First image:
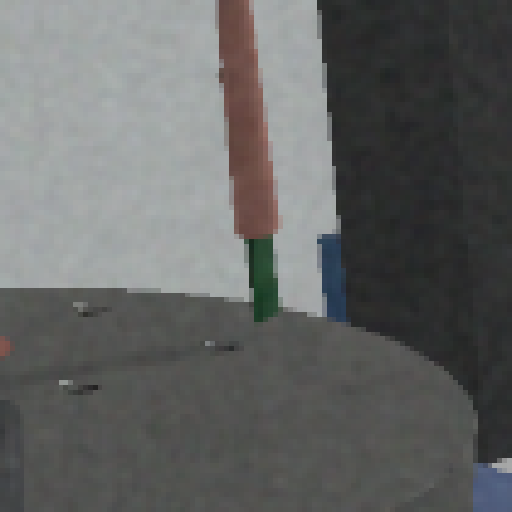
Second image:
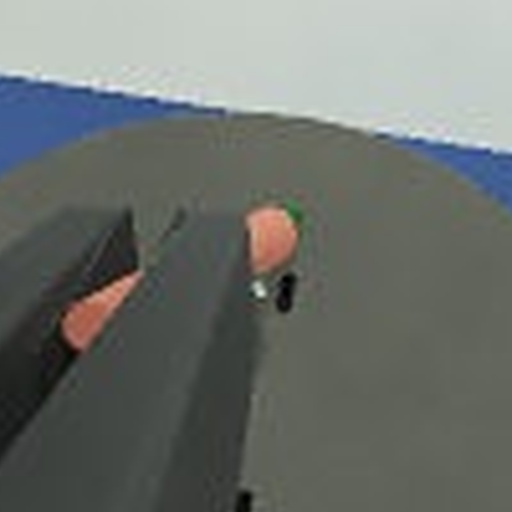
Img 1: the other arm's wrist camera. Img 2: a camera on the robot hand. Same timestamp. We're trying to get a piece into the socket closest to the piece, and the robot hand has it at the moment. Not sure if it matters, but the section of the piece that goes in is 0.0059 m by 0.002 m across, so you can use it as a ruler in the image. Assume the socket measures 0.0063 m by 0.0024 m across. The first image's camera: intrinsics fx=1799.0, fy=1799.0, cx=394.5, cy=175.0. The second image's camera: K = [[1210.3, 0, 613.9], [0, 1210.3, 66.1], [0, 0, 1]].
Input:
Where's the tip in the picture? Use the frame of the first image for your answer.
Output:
(267, 317)
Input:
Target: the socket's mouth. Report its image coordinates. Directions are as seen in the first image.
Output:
(226, 349)
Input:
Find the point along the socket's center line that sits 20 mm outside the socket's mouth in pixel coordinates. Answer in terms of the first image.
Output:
(229, 230)
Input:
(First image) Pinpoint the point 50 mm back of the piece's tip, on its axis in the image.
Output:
(236, 31)
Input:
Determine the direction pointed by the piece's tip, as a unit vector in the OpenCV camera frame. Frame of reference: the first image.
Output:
[0.07, 0.94, 0.33]
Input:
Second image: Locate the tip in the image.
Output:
(293, 225)
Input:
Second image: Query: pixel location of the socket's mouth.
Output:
(285, 293)
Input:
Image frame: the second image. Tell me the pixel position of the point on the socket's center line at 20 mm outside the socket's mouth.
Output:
(258, 288)
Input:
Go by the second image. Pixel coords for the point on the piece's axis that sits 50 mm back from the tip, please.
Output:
(196, 272)
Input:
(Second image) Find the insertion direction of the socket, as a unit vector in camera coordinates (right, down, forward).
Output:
[-0.08, 0.22, 0.97]
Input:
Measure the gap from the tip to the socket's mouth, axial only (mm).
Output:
3.5 mm
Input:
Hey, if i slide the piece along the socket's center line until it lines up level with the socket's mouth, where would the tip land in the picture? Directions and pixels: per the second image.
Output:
(297, 227)
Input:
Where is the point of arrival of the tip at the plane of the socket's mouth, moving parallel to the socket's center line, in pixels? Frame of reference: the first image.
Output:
(266, 337)
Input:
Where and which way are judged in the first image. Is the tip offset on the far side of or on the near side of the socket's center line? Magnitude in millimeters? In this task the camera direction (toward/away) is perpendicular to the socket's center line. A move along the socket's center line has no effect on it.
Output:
Far side, 7.7 mm
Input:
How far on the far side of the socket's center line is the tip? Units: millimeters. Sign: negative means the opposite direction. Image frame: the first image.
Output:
+7.7
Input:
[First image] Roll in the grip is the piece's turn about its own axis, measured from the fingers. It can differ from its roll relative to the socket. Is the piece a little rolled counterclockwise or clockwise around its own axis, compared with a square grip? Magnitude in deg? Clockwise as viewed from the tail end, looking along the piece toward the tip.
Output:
Unclear from this view: somewhere between 15° clockwise and 16° counterclockwise. A closer look or another angle would help.
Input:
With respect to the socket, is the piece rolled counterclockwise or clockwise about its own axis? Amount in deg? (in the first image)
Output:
Unclear from this view: somewhere between 18° clockwise and 14° counterclockwise. I'd look again from closer, or from another side.
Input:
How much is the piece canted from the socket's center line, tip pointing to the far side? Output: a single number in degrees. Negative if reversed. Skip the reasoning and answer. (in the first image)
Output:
+8
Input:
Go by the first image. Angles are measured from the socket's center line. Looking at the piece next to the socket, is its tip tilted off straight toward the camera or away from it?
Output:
Its tip is tilted off away from the camera.
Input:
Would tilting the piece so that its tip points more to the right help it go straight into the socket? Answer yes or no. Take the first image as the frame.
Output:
no
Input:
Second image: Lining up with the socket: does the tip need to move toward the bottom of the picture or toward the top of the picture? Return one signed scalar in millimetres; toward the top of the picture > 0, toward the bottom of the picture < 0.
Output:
-10.0
